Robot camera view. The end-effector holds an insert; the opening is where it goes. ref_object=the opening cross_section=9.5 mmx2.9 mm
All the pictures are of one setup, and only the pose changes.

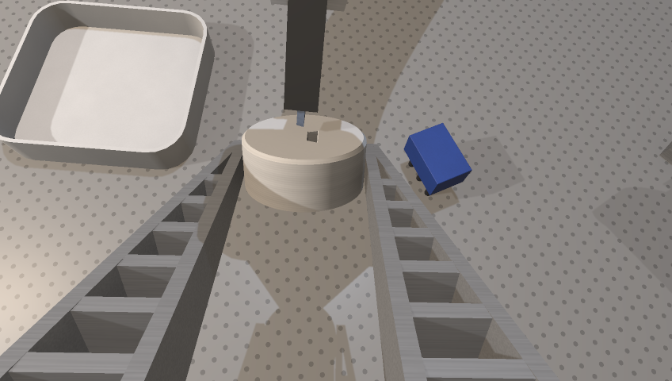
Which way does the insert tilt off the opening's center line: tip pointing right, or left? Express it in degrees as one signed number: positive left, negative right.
4
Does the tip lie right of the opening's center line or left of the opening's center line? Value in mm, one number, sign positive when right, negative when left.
-4
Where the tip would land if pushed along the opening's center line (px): x=300, y=129

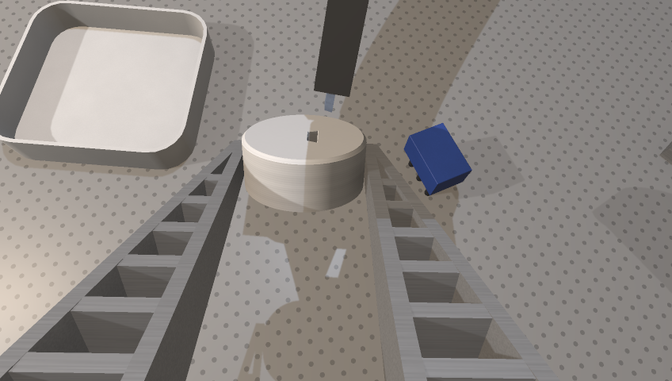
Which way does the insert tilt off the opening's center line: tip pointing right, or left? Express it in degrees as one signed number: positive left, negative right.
8
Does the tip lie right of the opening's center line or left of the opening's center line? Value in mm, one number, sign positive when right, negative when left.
4
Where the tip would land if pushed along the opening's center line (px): x=327, y=136

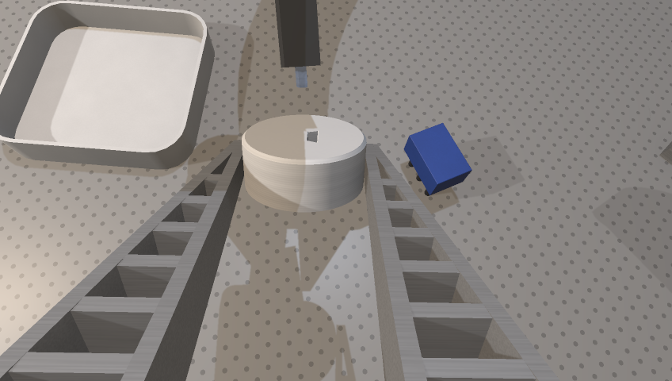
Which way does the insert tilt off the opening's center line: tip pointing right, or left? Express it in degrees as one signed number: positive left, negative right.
-5
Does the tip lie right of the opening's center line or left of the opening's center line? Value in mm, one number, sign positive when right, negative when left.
-3
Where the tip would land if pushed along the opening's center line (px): x=301, y=133
